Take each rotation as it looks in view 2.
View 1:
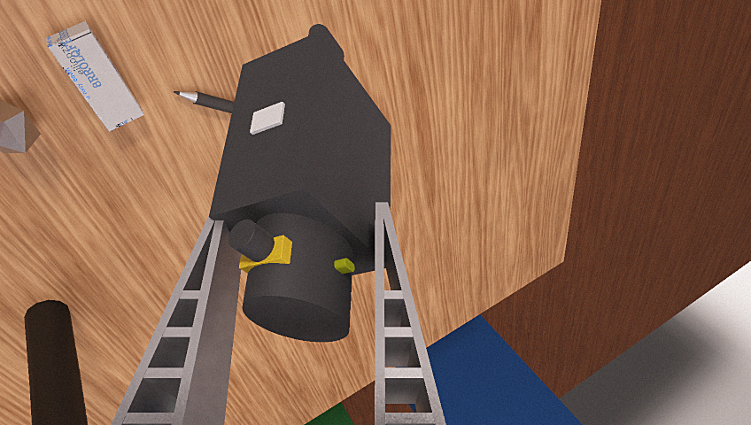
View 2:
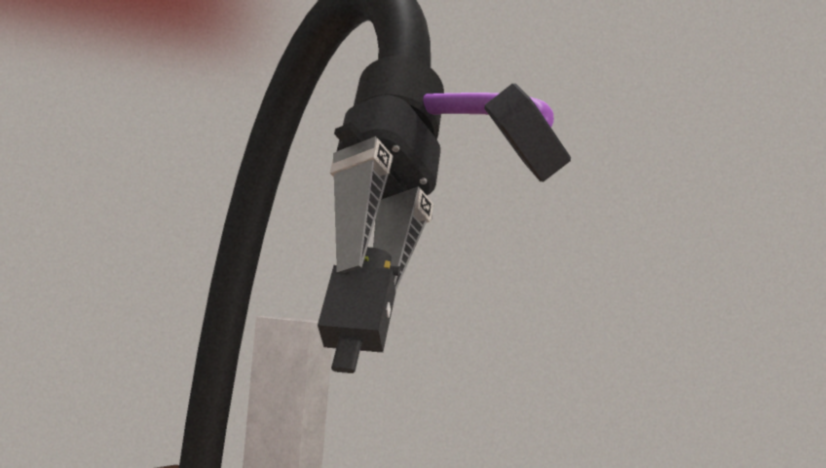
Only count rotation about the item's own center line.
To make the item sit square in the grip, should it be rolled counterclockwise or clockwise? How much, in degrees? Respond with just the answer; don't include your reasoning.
counterclockwise, 27°
